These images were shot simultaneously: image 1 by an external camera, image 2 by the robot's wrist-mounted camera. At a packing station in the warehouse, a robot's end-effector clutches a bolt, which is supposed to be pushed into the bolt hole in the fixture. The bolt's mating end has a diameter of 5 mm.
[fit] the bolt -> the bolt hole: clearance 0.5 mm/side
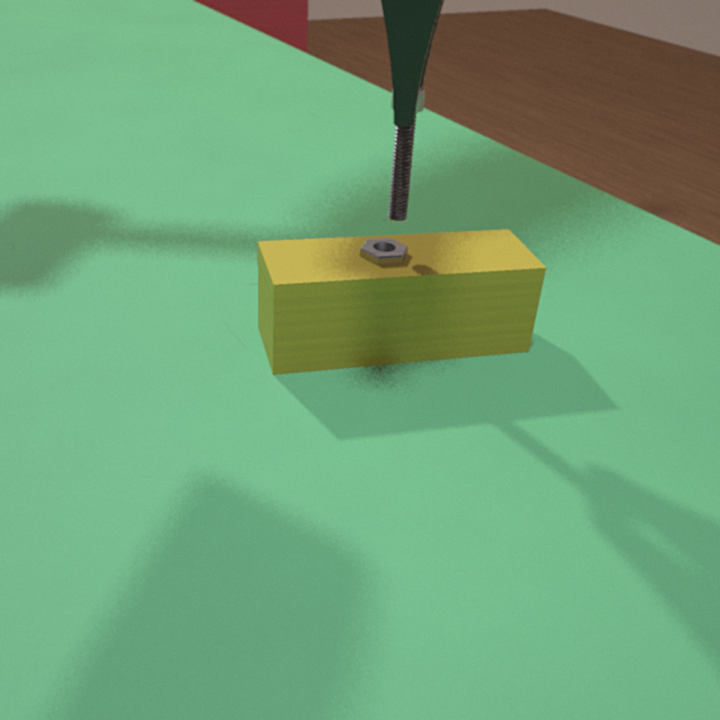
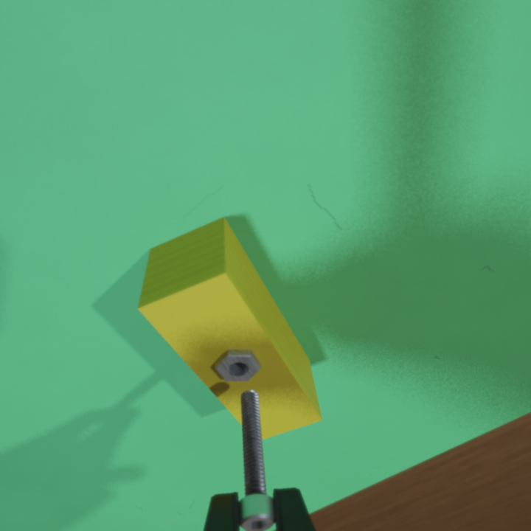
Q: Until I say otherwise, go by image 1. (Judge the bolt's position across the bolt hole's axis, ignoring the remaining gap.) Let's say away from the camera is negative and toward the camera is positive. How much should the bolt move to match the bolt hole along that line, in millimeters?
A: +2 mm
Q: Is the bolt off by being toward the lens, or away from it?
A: Away from the lens, 2 mm.
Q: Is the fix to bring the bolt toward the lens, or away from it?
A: Toward the lens, 2 mm.
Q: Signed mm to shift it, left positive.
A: 3 mm
